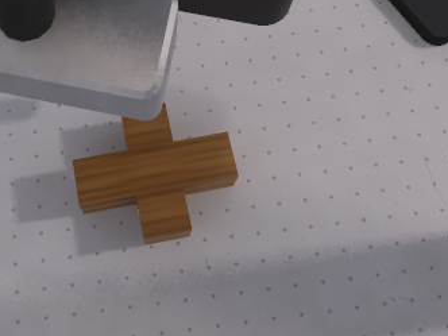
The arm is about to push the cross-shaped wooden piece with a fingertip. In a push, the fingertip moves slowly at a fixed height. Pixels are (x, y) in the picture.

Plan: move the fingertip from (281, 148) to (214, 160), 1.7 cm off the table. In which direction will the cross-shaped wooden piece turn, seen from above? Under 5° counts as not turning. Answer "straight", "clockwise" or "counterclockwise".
straight
